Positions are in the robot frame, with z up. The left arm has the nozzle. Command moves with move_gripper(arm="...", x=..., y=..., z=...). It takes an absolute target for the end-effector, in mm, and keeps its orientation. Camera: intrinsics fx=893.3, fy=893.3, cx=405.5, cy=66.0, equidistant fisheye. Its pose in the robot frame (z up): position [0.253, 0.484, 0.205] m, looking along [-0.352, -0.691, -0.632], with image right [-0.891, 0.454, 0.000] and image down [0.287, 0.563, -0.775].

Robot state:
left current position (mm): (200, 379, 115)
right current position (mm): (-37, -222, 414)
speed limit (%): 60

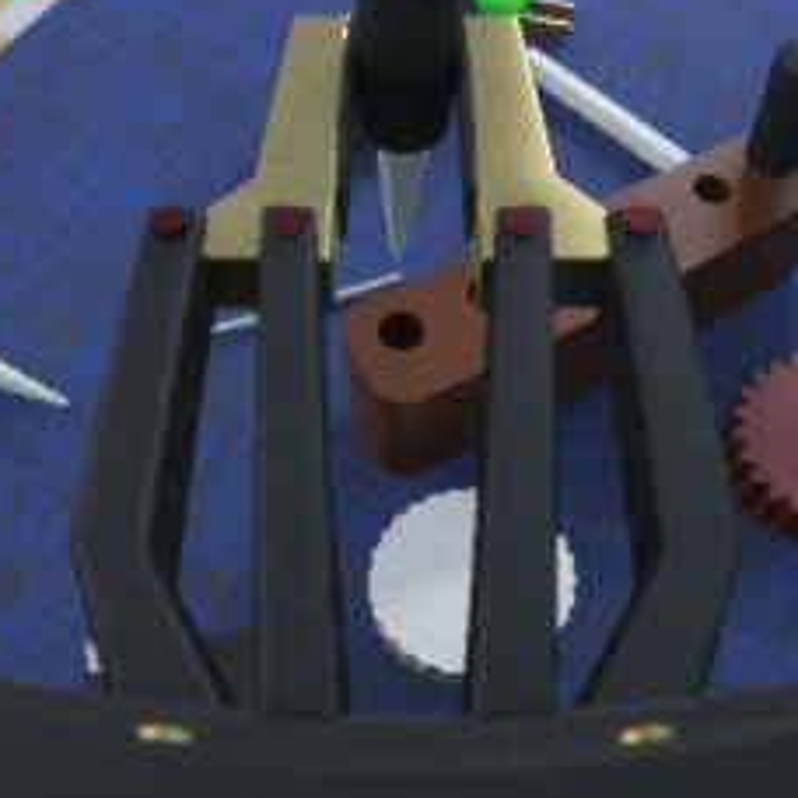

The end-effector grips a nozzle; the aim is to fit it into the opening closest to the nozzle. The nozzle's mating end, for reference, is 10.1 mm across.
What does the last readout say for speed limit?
60%
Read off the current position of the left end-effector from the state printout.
(200, 379, 115)
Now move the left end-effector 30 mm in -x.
move_gripper(arm="left", x=170, y=379, z=115)
